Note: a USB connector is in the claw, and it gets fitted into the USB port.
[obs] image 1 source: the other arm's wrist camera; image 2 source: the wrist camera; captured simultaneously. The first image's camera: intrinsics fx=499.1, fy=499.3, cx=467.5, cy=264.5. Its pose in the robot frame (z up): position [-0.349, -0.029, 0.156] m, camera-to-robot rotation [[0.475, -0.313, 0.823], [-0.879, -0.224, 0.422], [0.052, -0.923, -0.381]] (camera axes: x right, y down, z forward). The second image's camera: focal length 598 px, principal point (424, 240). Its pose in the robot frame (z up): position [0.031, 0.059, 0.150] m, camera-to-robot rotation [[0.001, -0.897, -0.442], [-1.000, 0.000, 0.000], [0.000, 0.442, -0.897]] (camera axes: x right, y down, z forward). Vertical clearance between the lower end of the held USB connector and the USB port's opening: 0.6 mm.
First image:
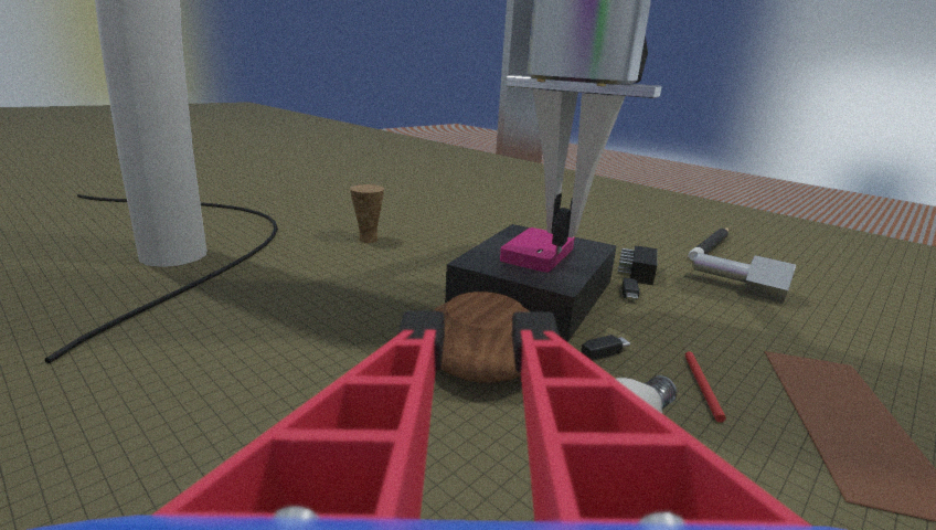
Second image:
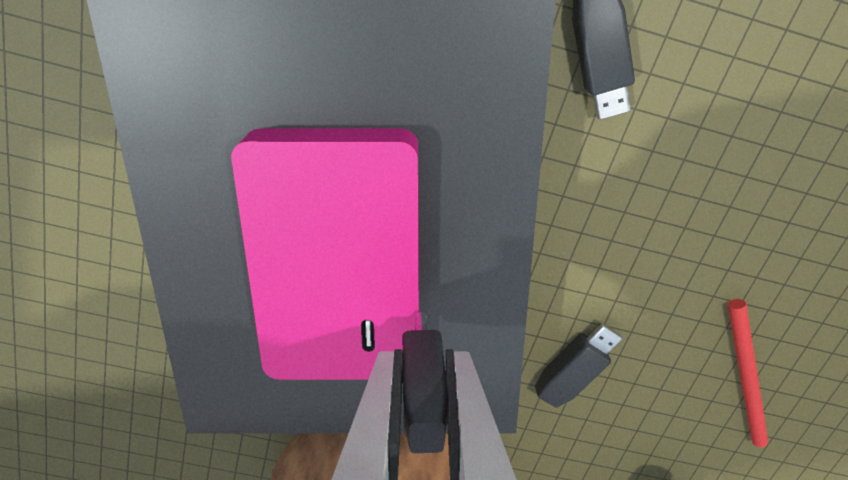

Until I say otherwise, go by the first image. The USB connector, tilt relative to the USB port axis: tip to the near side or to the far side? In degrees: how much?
6.7° to the far side
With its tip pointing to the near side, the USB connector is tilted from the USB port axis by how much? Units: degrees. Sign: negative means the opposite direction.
-6.7
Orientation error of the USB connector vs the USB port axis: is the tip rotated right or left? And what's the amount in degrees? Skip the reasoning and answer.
0.4° left
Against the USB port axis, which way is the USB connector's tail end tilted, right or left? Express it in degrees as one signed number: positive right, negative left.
0.4
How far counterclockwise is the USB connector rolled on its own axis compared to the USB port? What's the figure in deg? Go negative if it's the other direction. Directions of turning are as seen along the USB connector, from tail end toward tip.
0.0
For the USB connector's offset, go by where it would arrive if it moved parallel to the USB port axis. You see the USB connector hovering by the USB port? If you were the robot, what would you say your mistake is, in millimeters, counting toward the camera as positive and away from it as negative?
+0.6 mm
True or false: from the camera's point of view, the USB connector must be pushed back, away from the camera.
True
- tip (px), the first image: (558, 252)
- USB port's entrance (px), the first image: (539, 250)
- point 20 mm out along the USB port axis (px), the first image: (543, 222)
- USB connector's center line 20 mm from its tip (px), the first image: (562, 224)
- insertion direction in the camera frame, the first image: [-0.05, 0.92, 0.38]
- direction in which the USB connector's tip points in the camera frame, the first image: [-0.04, 0.87, 0.49]
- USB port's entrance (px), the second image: (367, 335)
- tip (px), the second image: (420, 326)
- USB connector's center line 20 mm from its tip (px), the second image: (424, 394)
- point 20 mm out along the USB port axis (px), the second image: (359, 396)
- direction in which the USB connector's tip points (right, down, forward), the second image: [-0.04, -0.54, 0.84]
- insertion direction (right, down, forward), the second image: [0.00, -0.44, 0.90]
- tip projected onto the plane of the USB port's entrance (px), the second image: (420, 324)
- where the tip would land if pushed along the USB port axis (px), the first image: (558, 253)
